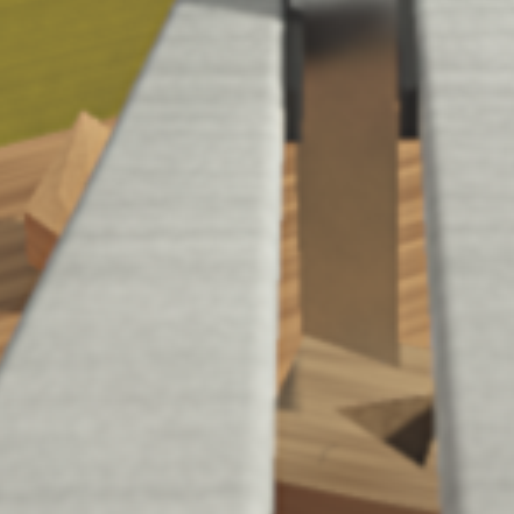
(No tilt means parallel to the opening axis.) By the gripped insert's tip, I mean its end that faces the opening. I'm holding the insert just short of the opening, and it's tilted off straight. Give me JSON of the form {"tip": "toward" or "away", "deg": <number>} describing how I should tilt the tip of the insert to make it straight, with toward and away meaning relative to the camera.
{"tip": "toward", "deg": 2.2}
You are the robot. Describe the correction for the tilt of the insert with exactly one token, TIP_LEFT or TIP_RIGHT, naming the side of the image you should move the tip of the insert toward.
TIP_LEFT
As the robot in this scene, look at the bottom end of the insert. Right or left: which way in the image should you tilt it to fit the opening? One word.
left
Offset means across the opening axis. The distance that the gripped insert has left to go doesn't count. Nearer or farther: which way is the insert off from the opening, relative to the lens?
Farther
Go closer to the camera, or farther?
Closer.
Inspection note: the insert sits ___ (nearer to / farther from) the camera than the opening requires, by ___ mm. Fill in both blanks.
Farther from, 2.0 mm
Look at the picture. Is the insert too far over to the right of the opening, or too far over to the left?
left
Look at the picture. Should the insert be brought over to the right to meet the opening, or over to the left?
right
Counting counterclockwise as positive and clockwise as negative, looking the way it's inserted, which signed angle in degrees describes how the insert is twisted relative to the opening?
15.3°
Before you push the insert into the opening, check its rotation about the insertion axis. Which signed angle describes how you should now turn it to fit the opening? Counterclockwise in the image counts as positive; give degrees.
-15.3°
